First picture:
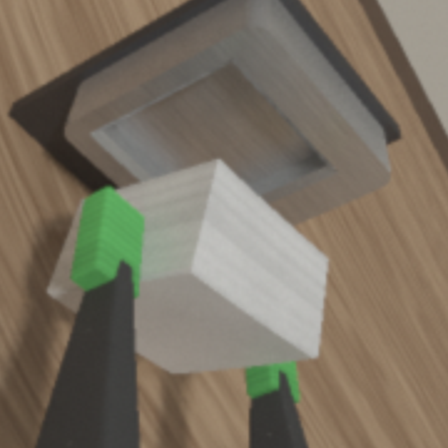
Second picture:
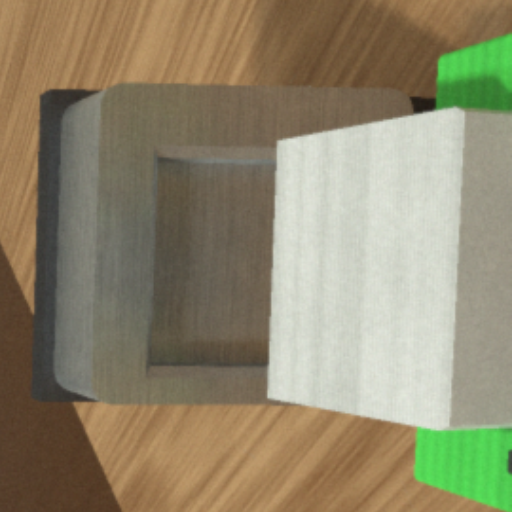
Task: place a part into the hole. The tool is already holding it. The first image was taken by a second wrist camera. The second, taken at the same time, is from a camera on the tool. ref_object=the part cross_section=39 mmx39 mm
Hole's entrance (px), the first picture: [214, 155]
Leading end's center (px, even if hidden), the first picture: [204, 230]
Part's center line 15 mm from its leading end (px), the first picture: [190, 288]
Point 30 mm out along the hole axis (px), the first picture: [206, 253]
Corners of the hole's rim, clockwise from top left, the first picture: [100, 136], [232, 67], [327, 171], [201, 226]
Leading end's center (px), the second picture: [371, 271]
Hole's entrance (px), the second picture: [262, 263]
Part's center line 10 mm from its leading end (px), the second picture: [441, 271]
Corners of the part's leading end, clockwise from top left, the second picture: [277, 145], [470, 156], [458, 387], [267, 393]
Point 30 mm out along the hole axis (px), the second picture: [404, 263]
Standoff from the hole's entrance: 24.4 mm
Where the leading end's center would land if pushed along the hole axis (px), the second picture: [261, 270]
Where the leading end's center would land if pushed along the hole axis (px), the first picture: [211, 152]
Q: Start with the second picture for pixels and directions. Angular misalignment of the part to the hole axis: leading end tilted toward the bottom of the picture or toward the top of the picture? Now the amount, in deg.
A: 0°
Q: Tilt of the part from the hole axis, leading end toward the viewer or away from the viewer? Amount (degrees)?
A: 10° toward
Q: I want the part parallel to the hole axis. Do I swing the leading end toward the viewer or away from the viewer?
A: Away
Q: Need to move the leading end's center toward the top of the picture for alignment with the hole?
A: Yes
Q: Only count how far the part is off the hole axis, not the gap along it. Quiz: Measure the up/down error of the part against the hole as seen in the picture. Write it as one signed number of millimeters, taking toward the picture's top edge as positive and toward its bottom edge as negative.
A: -1.3 mm
